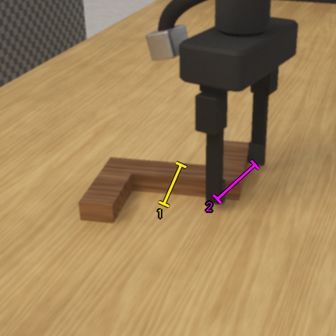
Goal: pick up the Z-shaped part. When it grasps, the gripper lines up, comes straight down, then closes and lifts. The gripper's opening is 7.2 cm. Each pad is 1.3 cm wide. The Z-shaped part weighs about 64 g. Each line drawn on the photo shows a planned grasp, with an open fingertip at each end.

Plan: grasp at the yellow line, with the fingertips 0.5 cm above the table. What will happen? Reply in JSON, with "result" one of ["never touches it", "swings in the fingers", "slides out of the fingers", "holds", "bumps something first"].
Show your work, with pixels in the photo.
Open fingertips: (163, 204) and (181, 164)
Way in: clear.
The fingers overlap it by 1.2 cm from their tips.
Width at the pads: 2.7 cm
Once gripped, the pads press on it head-on.
Weight: about 64 g
Center of mass: (172, 178), 0.2 cm horizontally from the middle of where it's gripped
The pads can hold that.
Answer: {"result": "holds"}
